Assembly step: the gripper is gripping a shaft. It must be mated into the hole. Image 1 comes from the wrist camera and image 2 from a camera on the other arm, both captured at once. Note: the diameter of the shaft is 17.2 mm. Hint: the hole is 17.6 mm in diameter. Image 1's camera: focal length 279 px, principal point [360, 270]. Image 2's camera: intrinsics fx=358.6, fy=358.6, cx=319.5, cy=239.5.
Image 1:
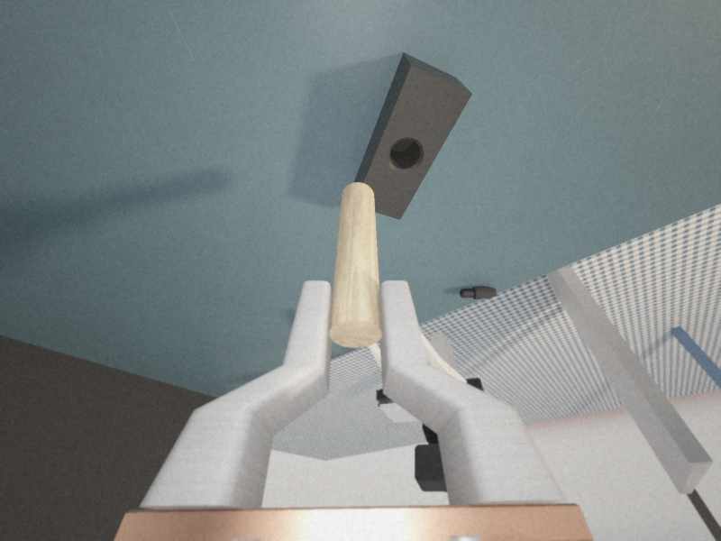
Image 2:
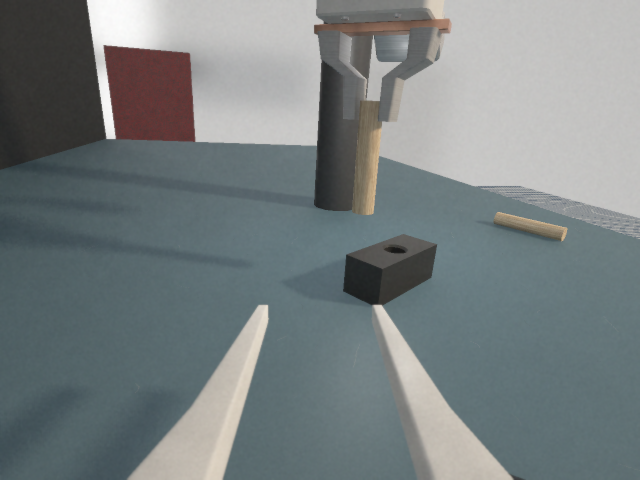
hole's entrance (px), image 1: [405, 156]
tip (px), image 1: [357, 197]
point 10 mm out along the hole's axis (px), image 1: [407, 164]
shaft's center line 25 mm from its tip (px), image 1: [357, 226]
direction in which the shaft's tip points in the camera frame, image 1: [0.00, -0.72, 0.69]
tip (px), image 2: [362, 212]
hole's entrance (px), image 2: [395, 248]
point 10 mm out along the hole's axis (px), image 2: [396, 237]
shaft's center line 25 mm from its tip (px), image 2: [365, 180]
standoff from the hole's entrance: 28.6 mm
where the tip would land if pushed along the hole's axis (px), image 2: [359, 245]
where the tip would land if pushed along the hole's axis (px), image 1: [357, 171]
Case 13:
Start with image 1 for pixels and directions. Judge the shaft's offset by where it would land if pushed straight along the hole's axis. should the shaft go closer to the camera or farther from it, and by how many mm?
closer to the camera, 3.8 mm
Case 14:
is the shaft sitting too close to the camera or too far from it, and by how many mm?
too far from the camera, 3.8 mm
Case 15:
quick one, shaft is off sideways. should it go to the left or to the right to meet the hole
to the right
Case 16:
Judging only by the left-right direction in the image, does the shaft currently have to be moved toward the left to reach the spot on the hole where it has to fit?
No
